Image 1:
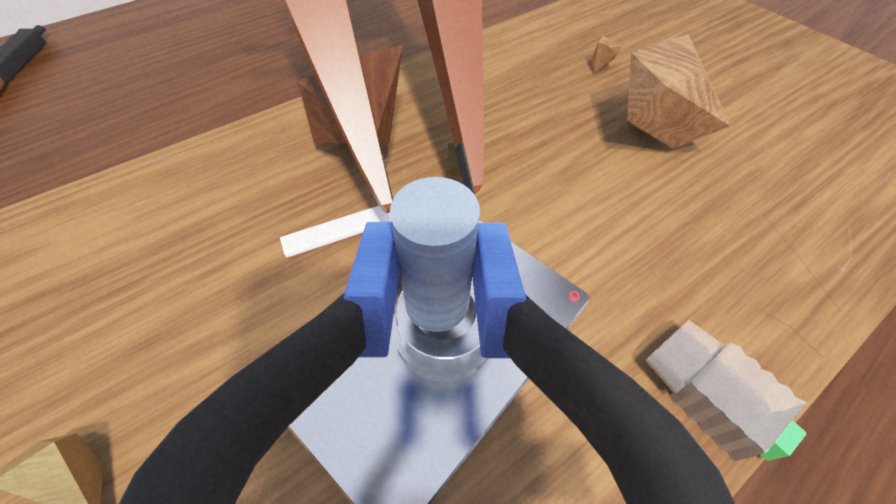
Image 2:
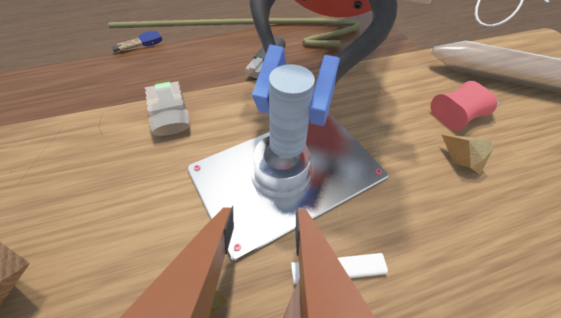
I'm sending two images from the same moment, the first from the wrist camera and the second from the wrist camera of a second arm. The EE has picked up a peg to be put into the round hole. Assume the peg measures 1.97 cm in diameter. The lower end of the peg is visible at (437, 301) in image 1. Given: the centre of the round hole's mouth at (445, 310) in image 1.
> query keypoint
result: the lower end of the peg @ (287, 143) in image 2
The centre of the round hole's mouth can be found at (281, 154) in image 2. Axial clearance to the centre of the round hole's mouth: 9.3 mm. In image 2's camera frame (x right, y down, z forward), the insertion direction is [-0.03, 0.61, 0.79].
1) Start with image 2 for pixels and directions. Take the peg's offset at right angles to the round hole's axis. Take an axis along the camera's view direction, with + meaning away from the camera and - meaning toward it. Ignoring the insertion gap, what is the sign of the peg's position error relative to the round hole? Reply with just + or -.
+
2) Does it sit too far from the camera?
Yes.
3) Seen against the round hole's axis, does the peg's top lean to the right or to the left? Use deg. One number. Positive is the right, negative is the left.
0
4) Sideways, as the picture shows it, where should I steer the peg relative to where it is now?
Further left
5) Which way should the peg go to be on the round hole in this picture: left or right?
left
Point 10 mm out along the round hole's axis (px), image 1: (445, 295)
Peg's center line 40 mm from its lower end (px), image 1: (435, 219)
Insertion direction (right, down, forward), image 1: [-0.01, 0.57, 0.82]
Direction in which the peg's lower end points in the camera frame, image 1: [-0.01, 0.57, 0.82]
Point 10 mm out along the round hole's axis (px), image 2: (282, 143)
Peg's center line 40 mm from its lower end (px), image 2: (291, 84)
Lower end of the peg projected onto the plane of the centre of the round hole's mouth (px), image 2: (286, 153)
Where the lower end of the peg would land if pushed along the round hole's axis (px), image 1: (437, 315)
